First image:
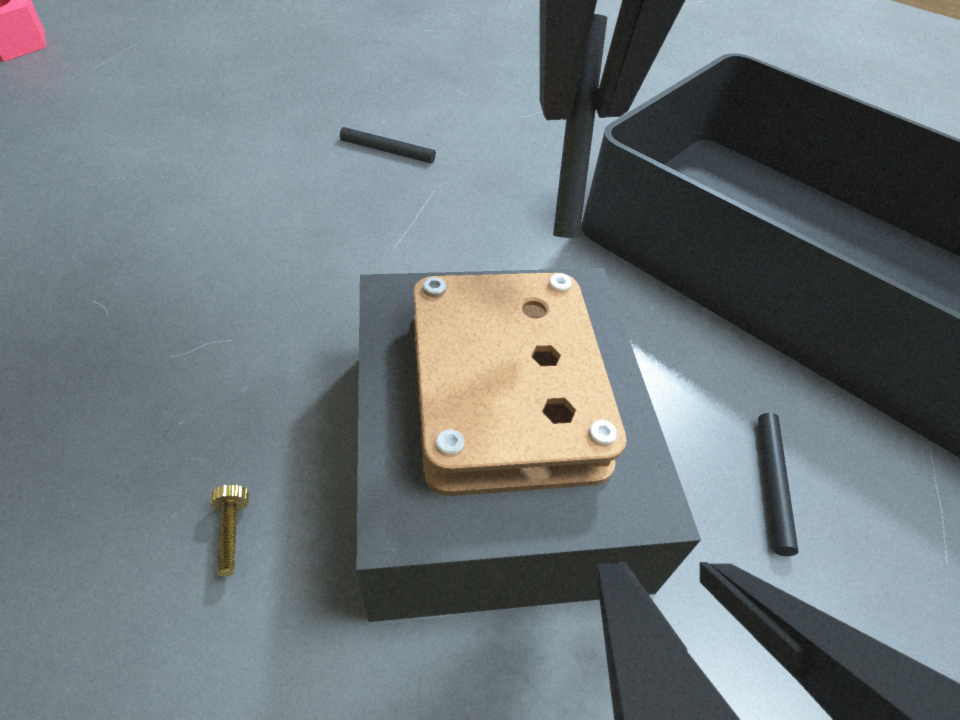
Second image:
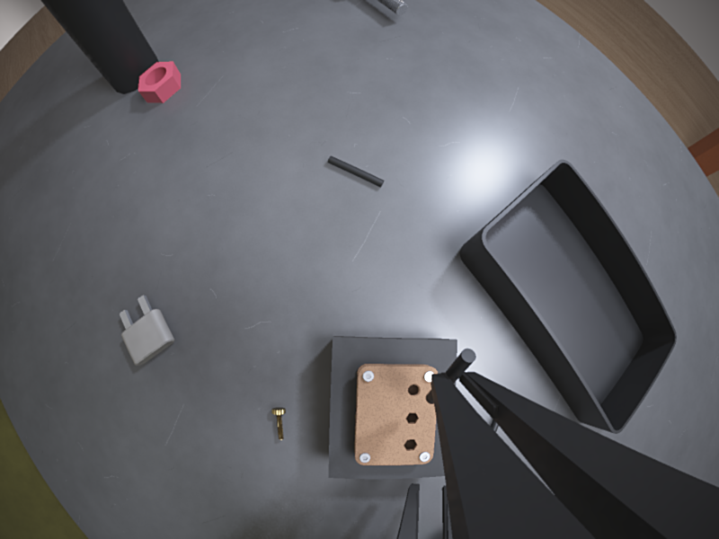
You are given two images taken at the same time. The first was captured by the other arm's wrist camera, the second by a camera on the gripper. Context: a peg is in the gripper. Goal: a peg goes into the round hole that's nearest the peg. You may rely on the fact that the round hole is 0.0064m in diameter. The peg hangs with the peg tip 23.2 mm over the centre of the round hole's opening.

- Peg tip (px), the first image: x=566, y=236
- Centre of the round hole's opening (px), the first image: x=534, y=307
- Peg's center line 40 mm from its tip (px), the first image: x=589, y=44
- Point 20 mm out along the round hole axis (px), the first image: x=546, y=247
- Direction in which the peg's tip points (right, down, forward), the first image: [-0.08, 0.95, 0.31]
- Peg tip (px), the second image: x=431, y=398
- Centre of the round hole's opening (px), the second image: x=413, y=390
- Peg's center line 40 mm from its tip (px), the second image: x=463, y=361
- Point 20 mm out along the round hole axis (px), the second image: x=421, y=397
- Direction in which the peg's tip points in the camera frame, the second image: [-0.13, 0.67, 0.73]
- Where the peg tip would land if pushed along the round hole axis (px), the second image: x=421, y=390
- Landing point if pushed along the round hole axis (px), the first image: x=550, y=307

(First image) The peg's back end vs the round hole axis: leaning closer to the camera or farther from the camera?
Farther

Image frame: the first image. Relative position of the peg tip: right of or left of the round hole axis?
Right

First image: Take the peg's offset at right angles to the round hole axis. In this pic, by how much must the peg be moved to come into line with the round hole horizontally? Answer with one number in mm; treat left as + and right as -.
+4 mm

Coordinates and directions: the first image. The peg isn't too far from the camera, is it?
Yes, it is.

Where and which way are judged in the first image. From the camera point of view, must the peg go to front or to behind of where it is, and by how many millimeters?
To front, 1 mm
